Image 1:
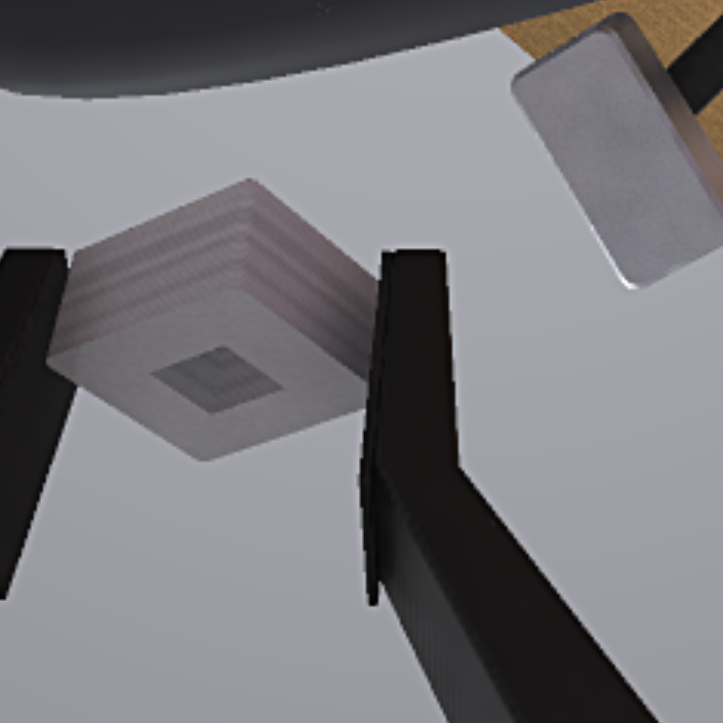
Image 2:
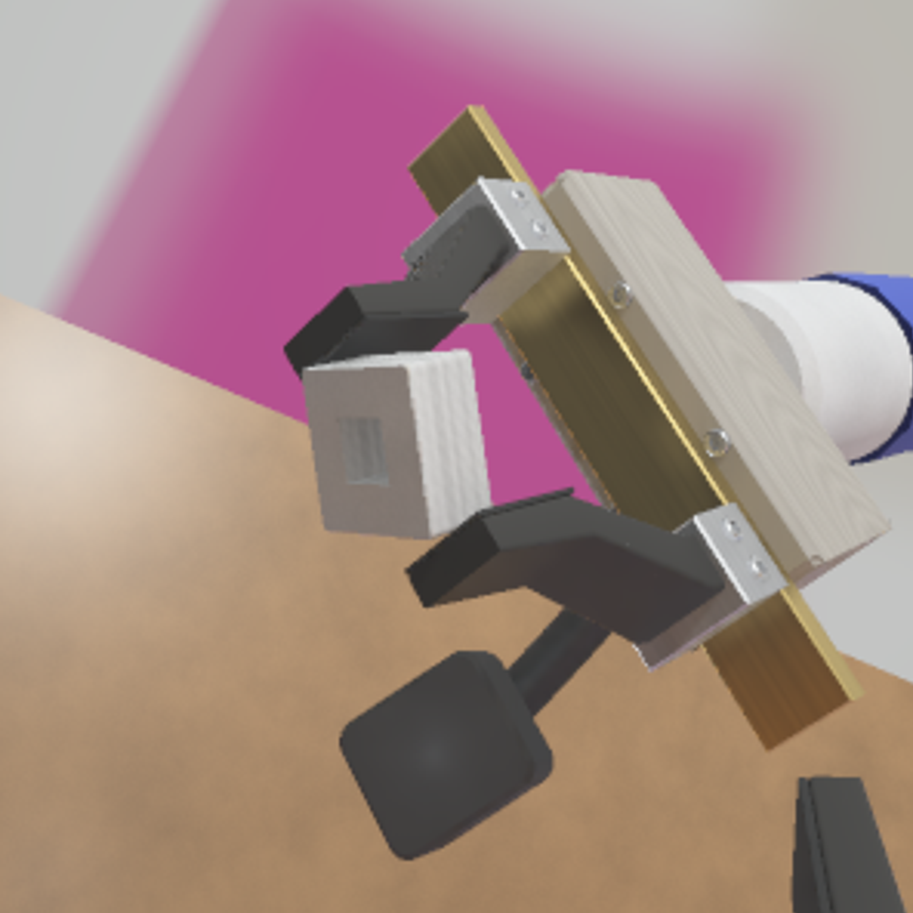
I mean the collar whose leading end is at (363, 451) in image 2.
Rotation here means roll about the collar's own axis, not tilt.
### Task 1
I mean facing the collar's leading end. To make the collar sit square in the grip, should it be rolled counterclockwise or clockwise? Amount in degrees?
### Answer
32° counterclockwise
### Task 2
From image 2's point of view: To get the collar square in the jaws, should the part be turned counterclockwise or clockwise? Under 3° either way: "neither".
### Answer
counterclockwise
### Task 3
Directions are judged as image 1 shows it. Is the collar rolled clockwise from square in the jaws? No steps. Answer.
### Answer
no
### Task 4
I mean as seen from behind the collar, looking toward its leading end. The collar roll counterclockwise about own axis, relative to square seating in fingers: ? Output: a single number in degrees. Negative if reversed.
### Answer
+32
